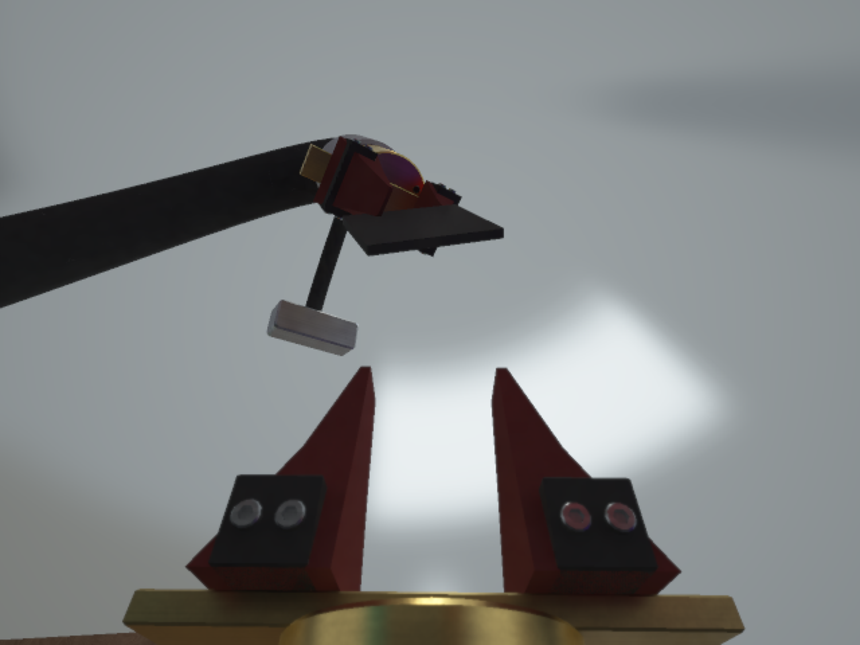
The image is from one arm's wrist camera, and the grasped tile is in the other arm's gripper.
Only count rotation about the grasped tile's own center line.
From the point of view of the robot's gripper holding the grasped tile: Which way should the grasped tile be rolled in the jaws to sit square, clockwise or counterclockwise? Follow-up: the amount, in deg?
29 degrees counterclockwise

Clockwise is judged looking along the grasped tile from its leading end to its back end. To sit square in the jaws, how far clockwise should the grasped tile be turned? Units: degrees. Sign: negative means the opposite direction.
29

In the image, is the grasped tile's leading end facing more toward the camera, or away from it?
Toward
